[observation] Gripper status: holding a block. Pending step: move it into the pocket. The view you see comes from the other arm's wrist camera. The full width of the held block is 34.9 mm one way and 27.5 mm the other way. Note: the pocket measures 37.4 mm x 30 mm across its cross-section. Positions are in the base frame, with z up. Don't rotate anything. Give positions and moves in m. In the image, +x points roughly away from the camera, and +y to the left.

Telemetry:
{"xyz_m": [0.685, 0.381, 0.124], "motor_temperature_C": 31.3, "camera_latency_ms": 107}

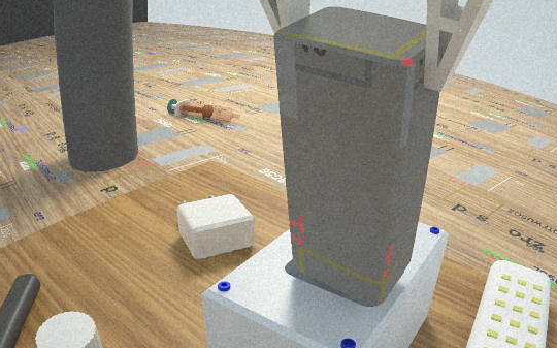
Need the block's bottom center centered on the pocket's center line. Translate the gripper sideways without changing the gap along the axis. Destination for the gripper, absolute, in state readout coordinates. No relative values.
[0.688, 0.383, 0.124]
